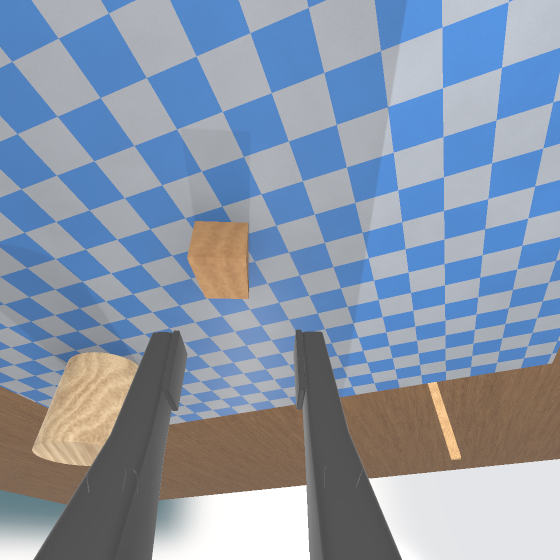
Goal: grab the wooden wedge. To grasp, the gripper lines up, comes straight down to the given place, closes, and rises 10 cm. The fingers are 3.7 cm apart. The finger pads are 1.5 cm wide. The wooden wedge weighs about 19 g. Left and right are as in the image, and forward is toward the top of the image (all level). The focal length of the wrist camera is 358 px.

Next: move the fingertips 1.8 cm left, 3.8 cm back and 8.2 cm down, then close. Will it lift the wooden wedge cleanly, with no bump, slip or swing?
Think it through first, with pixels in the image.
Open fingertips: (188, 253) and (254, 253)
Their height above the table: 1.2 cm
Way in: clear.
The fingers overlap it by 1.5 cm from their tips.
Width at the pads: 2.9 cm
Once gripped, the pads press on it head-on.
Weight: about 19 g
Center of mass: (222, 264), 1.2 cm horizontally from the middle of where it's gripped
The pads can hold that.
Answer: Yes.

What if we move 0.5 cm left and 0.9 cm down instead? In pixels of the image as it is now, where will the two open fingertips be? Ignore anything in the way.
(173, 319) and (278, 319)
